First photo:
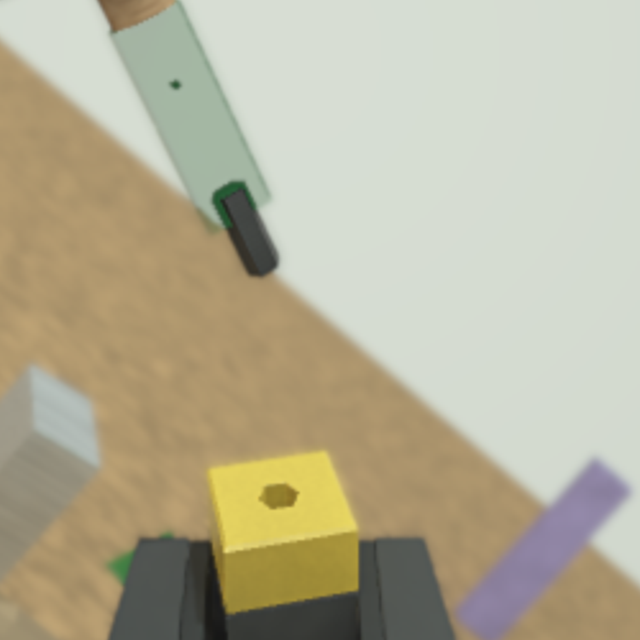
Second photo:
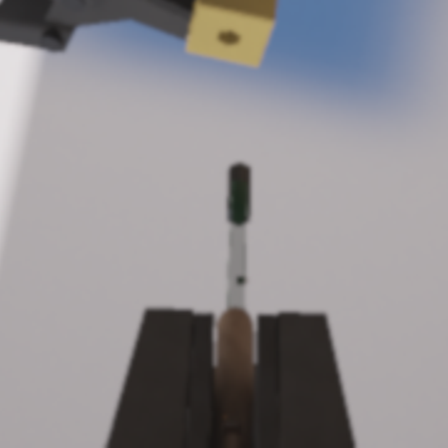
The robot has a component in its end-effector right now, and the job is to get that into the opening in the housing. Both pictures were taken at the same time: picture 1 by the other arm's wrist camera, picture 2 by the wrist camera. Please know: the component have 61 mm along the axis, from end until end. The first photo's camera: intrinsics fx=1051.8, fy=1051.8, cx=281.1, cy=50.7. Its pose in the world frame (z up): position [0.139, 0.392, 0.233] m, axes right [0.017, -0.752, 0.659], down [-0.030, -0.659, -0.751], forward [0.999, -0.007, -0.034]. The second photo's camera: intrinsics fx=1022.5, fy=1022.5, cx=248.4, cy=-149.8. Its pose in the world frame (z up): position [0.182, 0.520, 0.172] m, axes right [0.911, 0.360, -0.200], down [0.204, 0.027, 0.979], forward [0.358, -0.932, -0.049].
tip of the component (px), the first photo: (265, 268)
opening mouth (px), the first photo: (278, 495)
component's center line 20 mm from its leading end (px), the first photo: (184, 99)
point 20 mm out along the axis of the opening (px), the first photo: (273, 321)
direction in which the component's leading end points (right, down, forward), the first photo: [0.39, 0.88, 0.29]
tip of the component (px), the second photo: (239, 171)
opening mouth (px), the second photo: (228, 38)
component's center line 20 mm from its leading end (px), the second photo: (236, 271)
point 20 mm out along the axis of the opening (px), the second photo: (211, 144)
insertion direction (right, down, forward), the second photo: [0.12, -0.67, 0.73]
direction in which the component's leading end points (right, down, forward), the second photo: [0.01, -0.37, 0.93]
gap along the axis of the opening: 23.4 mm
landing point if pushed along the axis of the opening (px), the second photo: (257, 45)
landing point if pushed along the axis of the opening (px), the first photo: (270, 465)
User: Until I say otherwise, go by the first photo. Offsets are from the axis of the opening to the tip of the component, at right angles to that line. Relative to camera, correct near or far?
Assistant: Near
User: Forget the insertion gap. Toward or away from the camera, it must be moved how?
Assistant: Toward the camera
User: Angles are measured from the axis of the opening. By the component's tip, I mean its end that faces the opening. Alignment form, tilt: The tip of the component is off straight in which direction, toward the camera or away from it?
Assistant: The tip is off straight by 2° away from the camera.
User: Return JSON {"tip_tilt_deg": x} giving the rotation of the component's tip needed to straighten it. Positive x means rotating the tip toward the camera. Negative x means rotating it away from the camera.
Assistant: {"tip_tilt_deg": 2}
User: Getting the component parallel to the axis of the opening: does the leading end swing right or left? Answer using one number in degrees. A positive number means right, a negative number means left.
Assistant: -22
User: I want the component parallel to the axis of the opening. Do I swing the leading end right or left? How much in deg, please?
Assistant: 22 deg left
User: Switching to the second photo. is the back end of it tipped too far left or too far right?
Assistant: right
